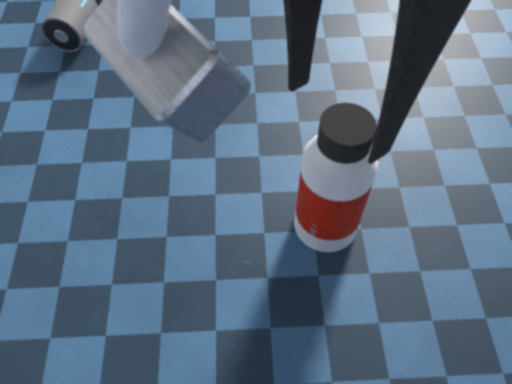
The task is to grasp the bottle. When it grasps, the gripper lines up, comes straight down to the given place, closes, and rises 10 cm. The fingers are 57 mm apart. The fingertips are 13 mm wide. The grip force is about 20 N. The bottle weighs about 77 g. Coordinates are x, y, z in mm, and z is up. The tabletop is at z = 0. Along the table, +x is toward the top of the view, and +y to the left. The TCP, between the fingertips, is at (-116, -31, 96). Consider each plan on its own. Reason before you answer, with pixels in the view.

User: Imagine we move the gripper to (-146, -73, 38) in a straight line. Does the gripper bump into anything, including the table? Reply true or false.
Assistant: Path of the gripper's tip: (336, 120) to (402, 232)
Height above the table: 96 mm to 38 mm
After 28 mm, a finger hits the bottle at (322, 132).
Answer: true

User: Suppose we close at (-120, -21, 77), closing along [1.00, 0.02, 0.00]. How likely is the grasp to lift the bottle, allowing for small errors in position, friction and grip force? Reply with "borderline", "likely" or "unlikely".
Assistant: Open fingertips: (308, 111) and (318, 197)
Their height above the table: 77 mm
Way in: clear.
The fingers overlap it by 21 mm from their tips.
They meet a corner or a slope.
That's too steep for friction to hold.
Answer: unlikely

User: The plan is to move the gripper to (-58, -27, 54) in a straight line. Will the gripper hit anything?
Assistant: Path of the gripper's tip: (336, 120) to (312, 96)
Height above the table: 96 mm to 54 mm
After 13 mm, a finger hits the bottle at (366, 141).
Answer: Yes.

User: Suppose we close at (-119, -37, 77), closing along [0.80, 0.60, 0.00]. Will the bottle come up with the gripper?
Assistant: Open fingertips: (307, 117) and (381, 185)
Their height above the table: 77 mm
Way in: clear.
The fingers overlap it by 20 mm from their tips.
Width at the pads: 30 mm
Once gripped, the pads press on it about 25° from head-on.
Weight: about 77 g
Center of mass: (334, 186), 0 mm horizontally from the middle of where it's gripped
The pads can hold that.
Answer: Yes.

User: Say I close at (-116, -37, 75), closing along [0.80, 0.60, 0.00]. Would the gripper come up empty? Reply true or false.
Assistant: Open fingertips: (306, 116) and (378, 184)
Their height above the table: 75 mm
Way in: clear.
The fingers overlap it by 22 mm from their tips.
Width at the pads: 33 mm
Once gripped, the pads press on it about 25° from head-on.
Weight: about 77 g
Center of mass: (334, 186), 1 mm horizontally from the middle of where it's gripped
The pads can hold that.
Answer: false
